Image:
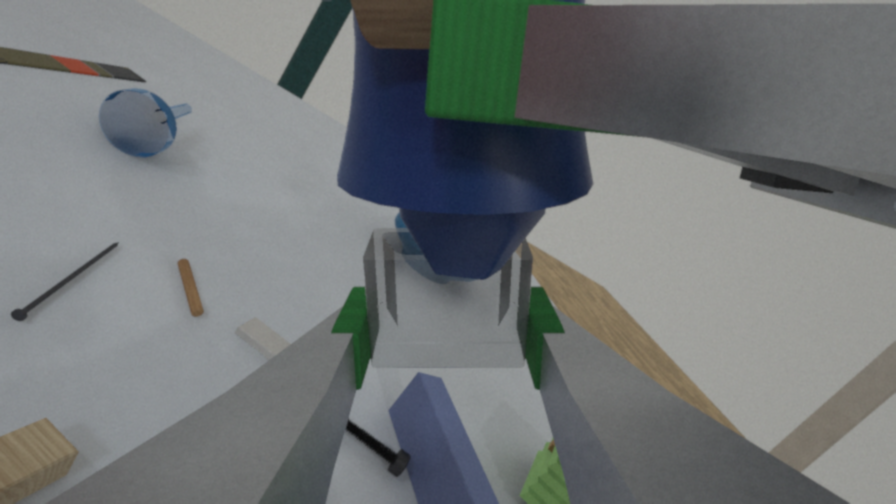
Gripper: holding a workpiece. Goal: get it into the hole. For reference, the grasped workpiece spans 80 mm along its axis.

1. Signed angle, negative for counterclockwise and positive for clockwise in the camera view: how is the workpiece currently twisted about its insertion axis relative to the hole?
14°

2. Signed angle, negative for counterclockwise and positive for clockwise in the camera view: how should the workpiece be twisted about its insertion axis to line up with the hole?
-14°

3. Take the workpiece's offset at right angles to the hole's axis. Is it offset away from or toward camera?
Toward

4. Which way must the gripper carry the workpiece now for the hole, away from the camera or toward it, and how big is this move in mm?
Away from the camera, 18.2 mm.

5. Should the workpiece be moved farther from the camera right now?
Yes

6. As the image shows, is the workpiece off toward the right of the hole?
Yes

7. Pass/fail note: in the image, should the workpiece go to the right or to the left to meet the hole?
To the left

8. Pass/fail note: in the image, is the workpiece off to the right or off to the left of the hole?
Off to the right
